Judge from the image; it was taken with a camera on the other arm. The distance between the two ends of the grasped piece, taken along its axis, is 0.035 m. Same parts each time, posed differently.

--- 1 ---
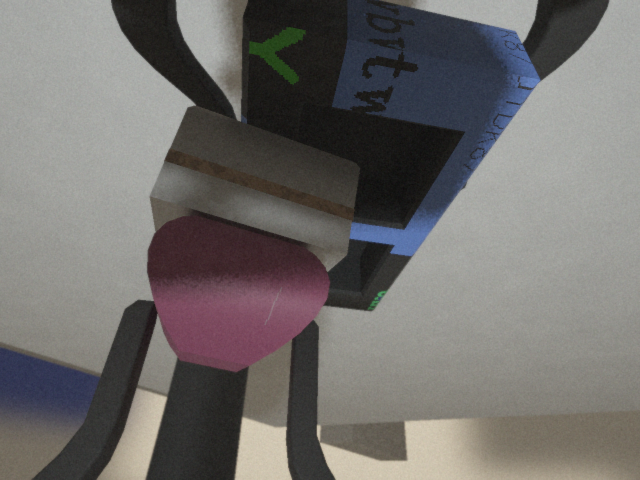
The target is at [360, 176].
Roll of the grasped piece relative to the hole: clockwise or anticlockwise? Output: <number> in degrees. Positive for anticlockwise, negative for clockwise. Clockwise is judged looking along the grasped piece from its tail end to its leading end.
-9.2
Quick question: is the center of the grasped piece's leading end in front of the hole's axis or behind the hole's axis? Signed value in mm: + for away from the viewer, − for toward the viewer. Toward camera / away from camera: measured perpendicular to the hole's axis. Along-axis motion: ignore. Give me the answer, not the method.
-3.7
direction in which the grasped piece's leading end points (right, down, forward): [0.17, -0.89, 0.43]

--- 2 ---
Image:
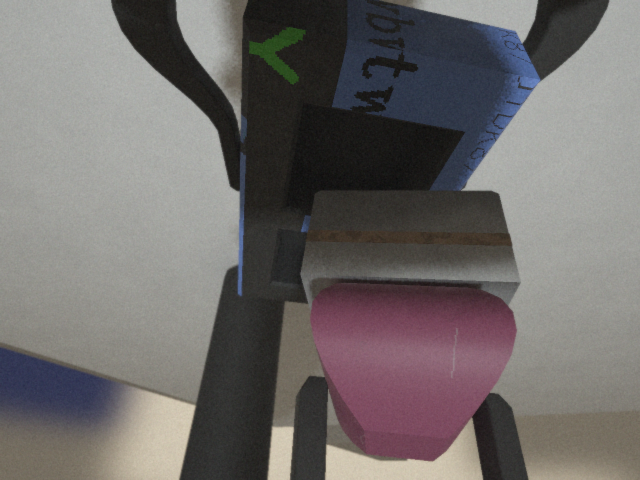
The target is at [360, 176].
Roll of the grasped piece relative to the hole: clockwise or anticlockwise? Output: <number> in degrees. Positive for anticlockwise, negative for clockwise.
17.3
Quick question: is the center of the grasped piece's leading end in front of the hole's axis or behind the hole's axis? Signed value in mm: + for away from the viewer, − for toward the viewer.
2.4
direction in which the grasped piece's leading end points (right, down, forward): [0.12, -0.78, 0.62]

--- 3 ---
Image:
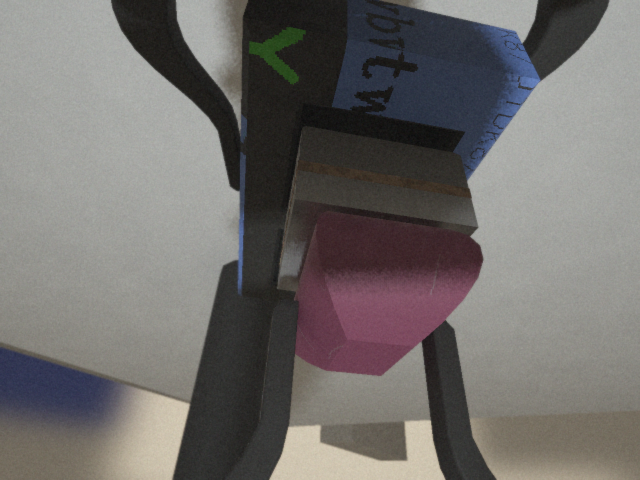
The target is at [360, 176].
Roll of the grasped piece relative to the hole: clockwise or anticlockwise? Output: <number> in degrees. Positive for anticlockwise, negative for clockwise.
0.0
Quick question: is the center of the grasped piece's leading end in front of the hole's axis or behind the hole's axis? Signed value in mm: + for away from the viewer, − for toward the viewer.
0.0
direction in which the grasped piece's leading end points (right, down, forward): [0.04, -0.82, 0.58]

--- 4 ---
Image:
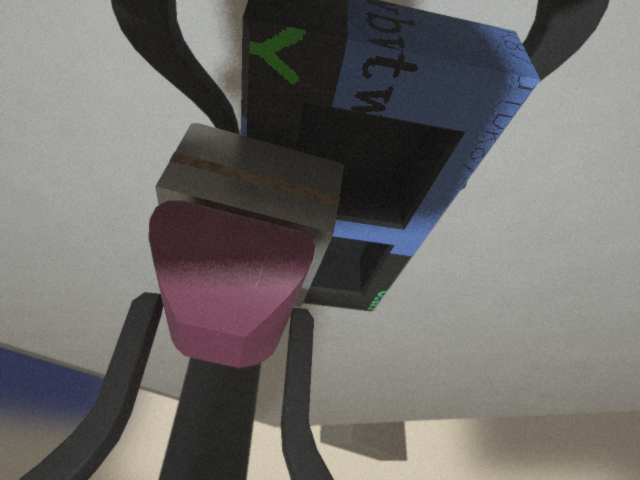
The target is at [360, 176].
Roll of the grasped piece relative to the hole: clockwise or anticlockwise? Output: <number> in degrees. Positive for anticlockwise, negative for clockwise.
-2.7
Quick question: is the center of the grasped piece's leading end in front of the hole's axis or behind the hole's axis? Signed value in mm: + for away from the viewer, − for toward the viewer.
4.1
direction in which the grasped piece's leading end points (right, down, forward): [0.14, -0.79, 0.60]

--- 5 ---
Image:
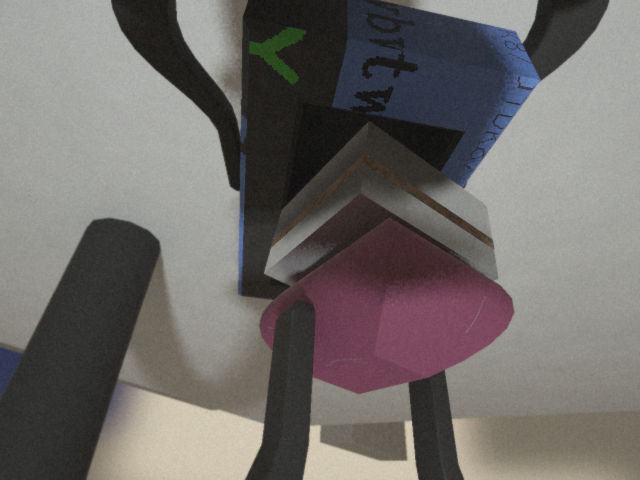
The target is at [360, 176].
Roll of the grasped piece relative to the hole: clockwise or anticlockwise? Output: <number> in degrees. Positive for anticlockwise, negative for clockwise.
-23.4
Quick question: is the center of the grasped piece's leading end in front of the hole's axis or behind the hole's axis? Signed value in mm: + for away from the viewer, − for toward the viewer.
0.6
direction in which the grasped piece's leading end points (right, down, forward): [0.15, -0.79, 0.60]

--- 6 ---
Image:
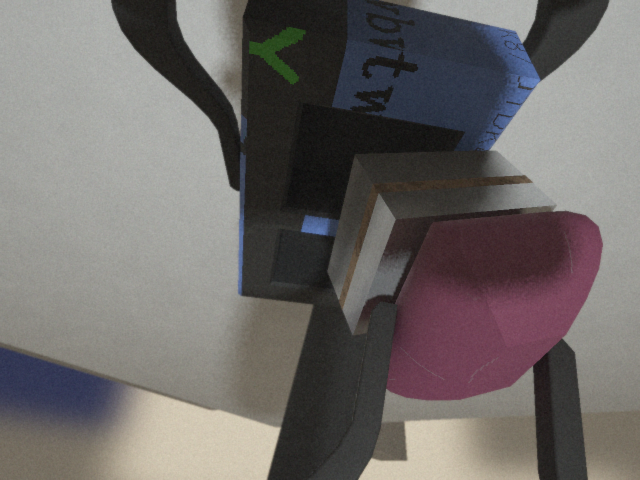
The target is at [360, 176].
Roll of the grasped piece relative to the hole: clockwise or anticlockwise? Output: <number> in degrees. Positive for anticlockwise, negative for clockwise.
0.8
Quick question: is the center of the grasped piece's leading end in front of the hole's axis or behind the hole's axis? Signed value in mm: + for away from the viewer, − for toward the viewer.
2.7
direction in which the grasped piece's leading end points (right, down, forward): [-0.28, -0.69, 0.67]
